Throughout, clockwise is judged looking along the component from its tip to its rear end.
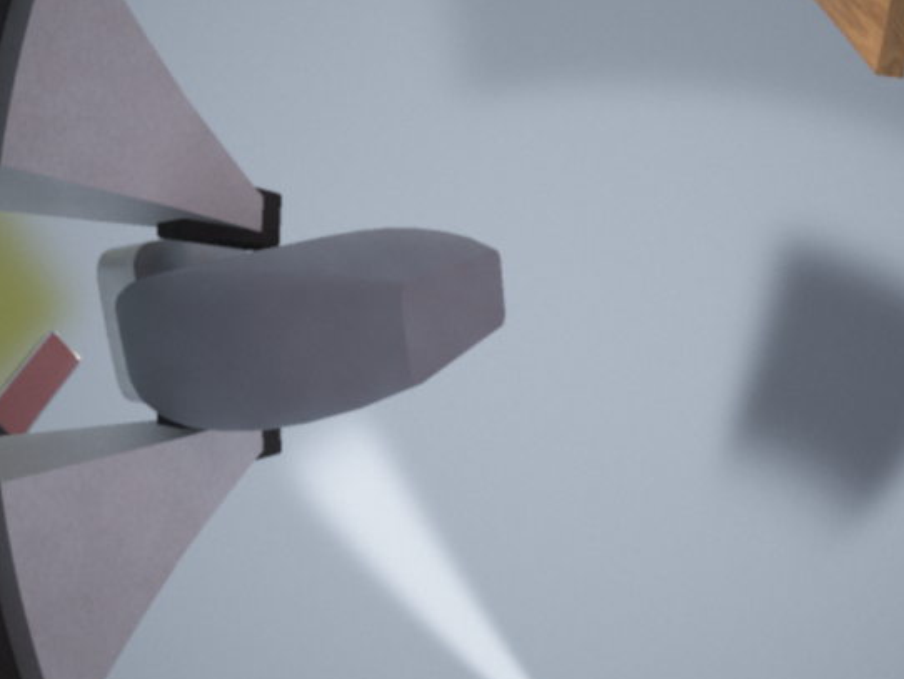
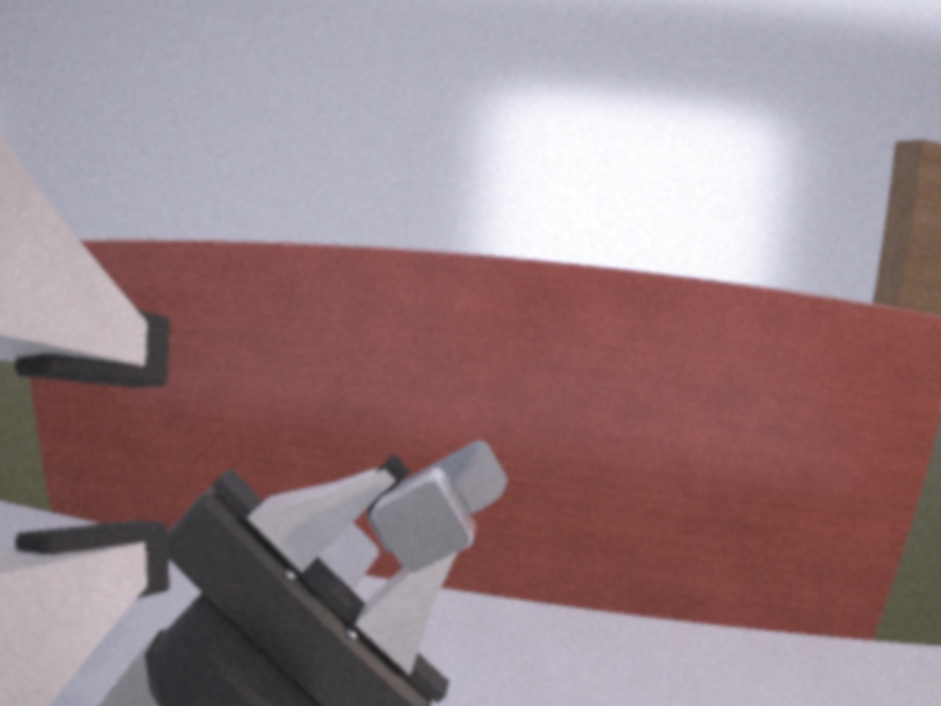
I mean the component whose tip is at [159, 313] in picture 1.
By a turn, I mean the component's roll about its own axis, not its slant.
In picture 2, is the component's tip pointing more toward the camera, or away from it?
toward

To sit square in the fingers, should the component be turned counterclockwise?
yes
